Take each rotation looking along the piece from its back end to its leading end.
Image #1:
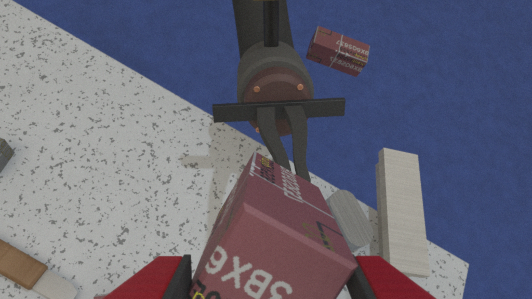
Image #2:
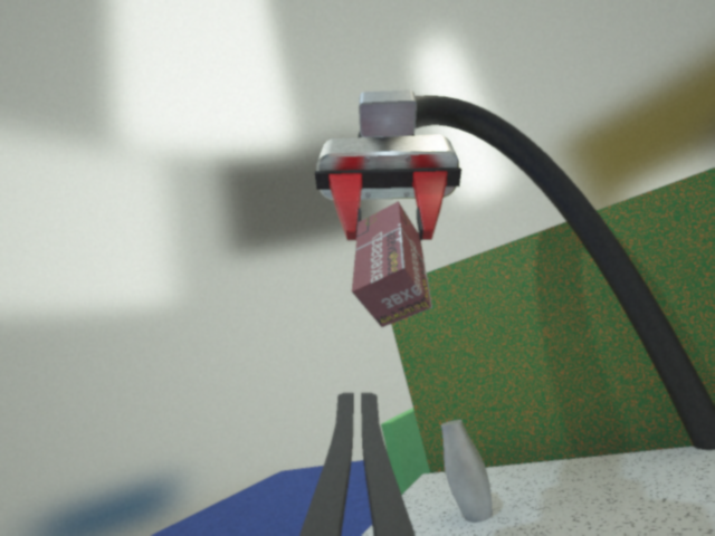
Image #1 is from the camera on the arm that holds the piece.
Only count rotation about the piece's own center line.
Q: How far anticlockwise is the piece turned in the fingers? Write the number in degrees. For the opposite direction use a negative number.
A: -30
